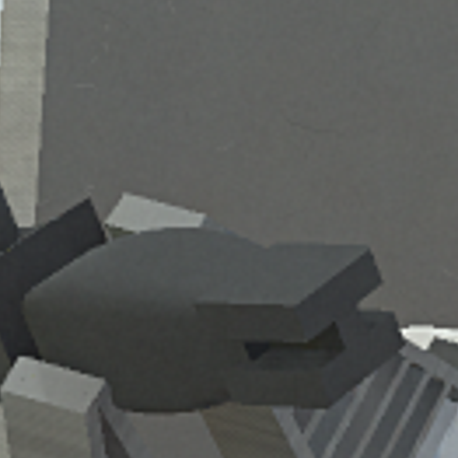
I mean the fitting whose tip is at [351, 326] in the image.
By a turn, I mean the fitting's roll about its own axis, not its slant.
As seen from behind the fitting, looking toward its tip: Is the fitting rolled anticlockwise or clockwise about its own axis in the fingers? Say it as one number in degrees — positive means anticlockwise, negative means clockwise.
+24.5
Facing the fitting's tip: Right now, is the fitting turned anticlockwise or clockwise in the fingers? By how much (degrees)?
Clockwise, 24.5°
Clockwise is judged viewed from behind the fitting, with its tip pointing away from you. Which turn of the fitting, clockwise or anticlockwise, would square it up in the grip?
Clockwise
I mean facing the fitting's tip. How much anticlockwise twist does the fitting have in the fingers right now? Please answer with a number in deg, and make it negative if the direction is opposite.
-24.5
